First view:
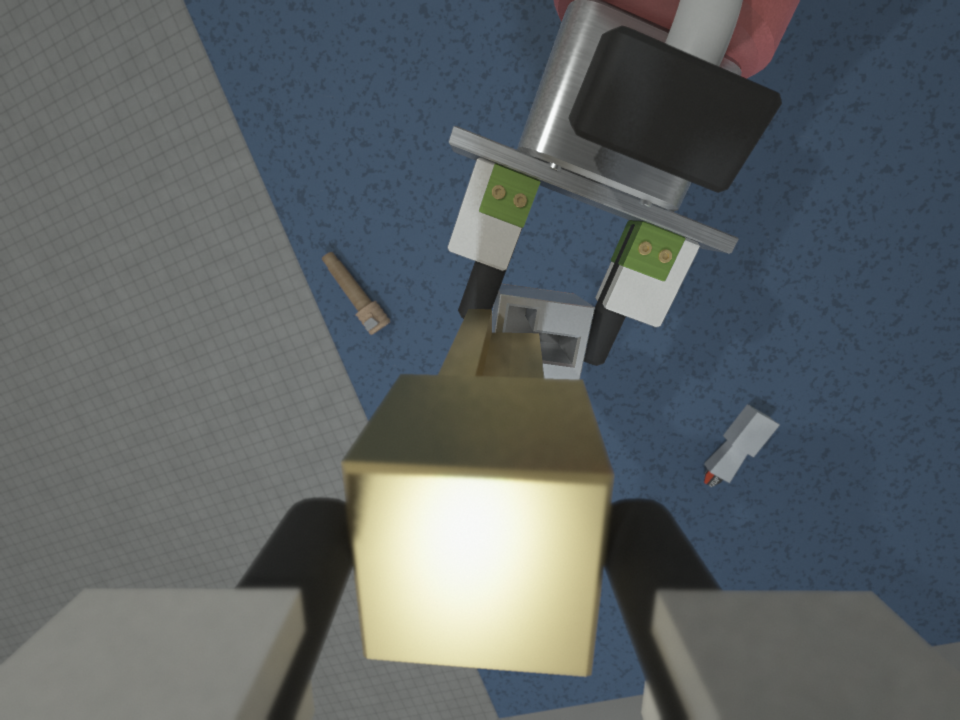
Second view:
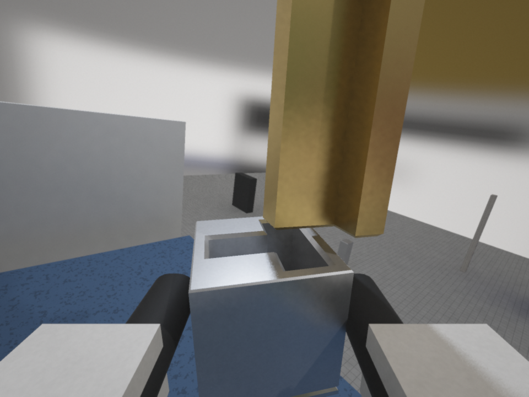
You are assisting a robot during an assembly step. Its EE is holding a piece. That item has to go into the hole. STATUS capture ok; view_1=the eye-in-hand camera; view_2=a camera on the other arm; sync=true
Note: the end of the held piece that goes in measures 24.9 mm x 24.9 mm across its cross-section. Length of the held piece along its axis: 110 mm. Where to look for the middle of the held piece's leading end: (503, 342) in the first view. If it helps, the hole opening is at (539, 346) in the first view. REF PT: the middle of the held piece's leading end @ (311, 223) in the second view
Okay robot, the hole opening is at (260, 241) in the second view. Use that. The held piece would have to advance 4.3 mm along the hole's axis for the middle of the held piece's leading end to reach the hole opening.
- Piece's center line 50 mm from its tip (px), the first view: (496, 400)
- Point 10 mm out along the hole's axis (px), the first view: (543, 353)
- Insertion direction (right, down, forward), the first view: [0.00, -0.27, 0.96]
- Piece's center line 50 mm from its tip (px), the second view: (334, 12)
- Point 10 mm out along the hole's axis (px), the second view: (260, 205)
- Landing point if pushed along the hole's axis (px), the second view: (310, 237)
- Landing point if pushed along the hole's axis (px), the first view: (502, 340)
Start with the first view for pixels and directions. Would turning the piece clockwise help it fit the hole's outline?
Yes.
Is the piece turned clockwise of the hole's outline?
No.
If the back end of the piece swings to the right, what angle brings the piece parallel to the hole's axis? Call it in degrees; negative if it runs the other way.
5
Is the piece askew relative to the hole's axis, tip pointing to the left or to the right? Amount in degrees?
Right, 5°
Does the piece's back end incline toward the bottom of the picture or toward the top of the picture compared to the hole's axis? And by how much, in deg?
Down, 4°
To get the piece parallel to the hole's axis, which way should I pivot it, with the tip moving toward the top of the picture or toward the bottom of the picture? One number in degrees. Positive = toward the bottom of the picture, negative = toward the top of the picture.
4
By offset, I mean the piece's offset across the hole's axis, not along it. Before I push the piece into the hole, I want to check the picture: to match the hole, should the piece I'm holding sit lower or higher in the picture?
lower
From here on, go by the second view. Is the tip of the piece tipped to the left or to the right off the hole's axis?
Left
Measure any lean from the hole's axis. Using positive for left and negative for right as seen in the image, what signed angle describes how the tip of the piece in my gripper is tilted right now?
3°
